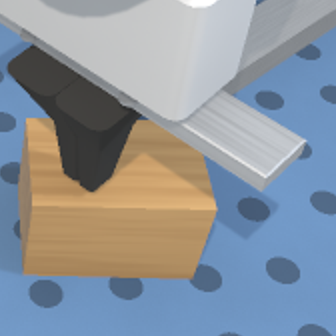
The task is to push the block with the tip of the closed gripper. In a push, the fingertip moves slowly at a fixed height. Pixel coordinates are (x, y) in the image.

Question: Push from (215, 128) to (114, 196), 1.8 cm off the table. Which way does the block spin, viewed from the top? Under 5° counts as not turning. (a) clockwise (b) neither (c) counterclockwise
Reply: a
